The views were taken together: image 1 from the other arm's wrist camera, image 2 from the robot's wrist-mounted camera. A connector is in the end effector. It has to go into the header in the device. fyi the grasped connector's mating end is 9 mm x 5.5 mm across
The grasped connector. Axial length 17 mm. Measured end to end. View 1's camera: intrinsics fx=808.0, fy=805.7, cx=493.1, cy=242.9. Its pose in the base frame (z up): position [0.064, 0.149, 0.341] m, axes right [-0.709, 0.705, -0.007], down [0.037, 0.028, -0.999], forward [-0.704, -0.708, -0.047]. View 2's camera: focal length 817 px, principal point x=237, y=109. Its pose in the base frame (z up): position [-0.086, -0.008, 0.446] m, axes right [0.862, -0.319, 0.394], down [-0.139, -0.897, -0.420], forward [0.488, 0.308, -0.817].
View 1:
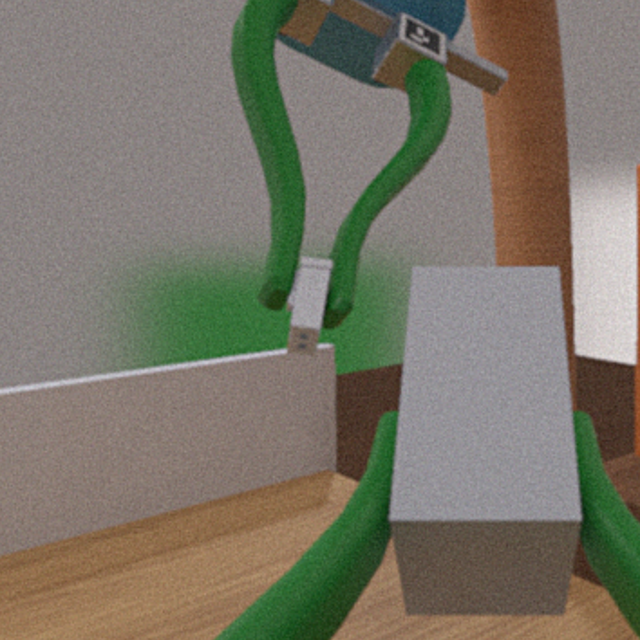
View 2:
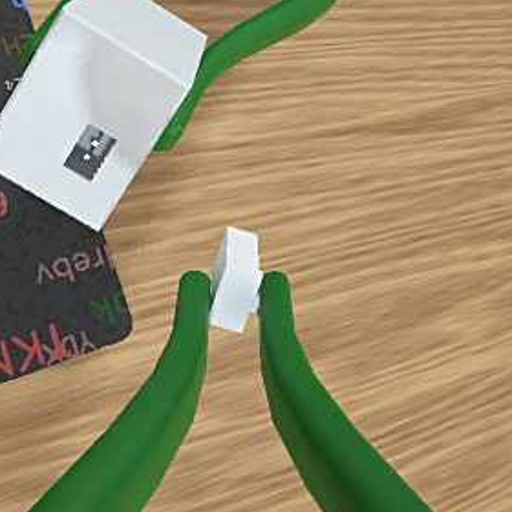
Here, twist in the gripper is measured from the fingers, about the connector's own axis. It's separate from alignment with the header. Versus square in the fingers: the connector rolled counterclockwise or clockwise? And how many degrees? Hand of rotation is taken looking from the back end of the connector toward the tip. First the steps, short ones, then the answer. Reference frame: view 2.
Across its tip, its midline runs from x=219, y=247 to x=249, y=256
Square in the fingers, that would run from x=219, y=251 to x=249, y=251
So it's rolled about 18° clockwise
Answer: Clockwise, 18°
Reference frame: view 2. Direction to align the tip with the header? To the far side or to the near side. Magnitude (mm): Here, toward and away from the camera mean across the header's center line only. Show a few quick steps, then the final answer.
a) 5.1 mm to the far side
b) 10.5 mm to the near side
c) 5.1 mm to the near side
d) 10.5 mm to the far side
View 2: tip at x=234, y=251, header at x=89, y=153
View 1: tip at x=303, y=341, header at x=465, y=336
Let g be the gap along the axis, d the offset away from view 2's camera, and s the offset to the right in view 2
s ≈ 29.4 mm
In view 2 it looks 2.0 mm out along the axis: 0.37 g + 0.89 d - 0.25 s = 2.0
In view 1 it looks -1.6 mm out along the axis: 0.78 g - 0.61 d + 0.16 s = -1.6
Solving: g = 0.1 mm, d = 10.5 mm
Answer: b
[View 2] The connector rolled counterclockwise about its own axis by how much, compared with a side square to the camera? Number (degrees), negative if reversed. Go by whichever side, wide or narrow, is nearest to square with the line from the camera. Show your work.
Across its tip, its midline runs from x=219, y=247 to x=249, y=256
Square to the camera, that would run from x=219, y=251 to x=249, y=251
So it's rolled about 18° clockwise
Answer: -18
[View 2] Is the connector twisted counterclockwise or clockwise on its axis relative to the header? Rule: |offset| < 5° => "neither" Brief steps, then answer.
Across its tip, its midline runs from x=219, y=247 to x=249, y=256
Matched to the header, that would run from x=221, y=244 to x=247, y=259
So it's rolled about 14° counterclockwise
Answer: Counterclockwise
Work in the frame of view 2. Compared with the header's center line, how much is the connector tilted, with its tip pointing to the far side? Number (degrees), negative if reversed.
0
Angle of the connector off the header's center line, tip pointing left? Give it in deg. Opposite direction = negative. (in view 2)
1
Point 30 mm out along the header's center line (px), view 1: x=467, y=228
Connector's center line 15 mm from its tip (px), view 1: x=313, y=283
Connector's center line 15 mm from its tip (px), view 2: x=234, y=293
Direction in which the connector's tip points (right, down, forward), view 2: [0.00, -0.28, 0.96]
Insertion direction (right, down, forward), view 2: [0.02, -0.27, 0.96]
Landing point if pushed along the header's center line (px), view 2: x=234, y=251
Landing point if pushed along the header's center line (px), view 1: x=302, y=342
